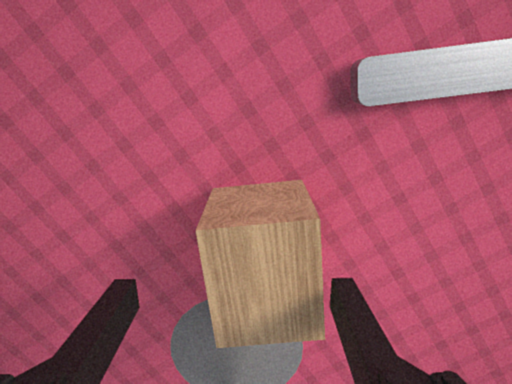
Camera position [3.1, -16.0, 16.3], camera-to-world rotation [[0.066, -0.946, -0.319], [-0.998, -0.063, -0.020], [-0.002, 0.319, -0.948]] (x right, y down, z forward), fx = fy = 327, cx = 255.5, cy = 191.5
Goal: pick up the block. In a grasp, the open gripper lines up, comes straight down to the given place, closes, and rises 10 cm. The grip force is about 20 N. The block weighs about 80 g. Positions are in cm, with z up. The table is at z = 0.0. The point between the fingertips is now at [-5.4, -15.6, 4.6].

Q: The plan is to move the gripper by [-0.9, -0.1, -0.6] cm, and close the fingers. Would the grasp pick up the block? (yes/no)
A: yes

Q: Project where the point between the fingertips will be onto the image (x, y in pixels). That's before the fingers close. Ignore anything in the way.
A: [236, 303]

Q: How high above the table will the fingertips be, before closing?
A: 4.1 cm

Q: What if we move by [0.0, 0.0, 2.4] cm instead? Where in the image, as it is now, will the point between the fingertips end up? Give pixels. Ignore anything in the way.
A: [228, 335]

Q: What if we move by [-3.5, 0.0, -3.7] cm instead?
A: [235, 306]

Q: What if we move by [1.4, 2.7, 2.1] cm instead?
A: [154, 290]

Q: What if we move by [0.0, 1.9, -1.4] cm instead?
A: [193, 272]

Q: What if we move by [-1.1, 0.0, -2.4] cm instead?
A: [236, 282]
